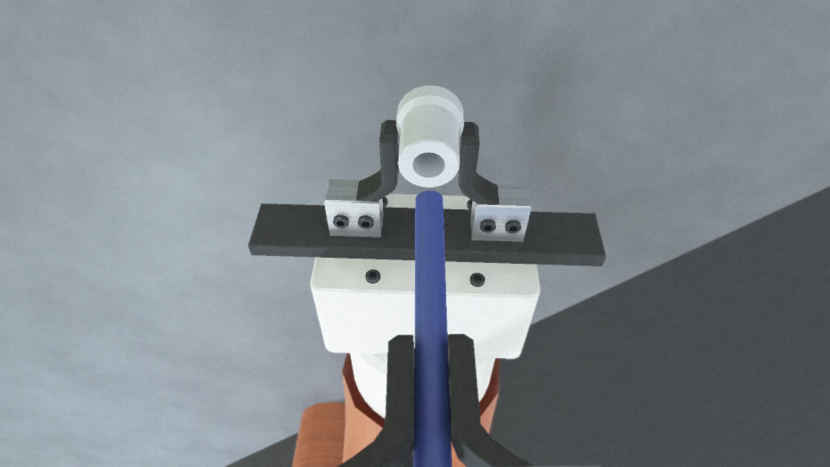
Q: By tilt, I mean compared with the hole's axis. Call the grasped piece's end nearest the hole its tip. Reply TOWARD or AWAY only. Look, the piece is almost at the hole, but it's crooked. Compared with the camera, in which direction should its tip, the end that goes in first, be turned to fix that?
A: AWAY
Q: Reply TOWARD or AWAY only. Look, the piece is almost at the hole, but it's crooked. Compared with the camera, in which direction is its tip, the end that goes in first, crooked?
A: TOWARD
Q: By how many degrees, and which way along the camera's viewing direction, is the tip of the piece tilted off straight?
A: 7° toward the camera
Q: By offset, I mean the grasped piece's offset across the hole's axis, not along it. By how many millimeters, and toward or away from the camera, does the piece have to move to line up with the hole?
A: 1 mm away from the camera.
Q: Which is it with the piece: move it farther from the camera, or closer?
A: Move it farther from the camera, 1 mm.
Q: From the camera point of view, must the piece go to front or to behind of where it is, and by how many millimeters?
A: To behind, 1 mm
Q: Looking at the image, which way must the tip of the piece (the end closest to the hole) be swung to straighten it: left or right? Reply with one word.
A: right
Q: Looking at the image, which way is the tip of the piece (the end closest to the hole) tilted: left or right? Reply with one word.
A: left
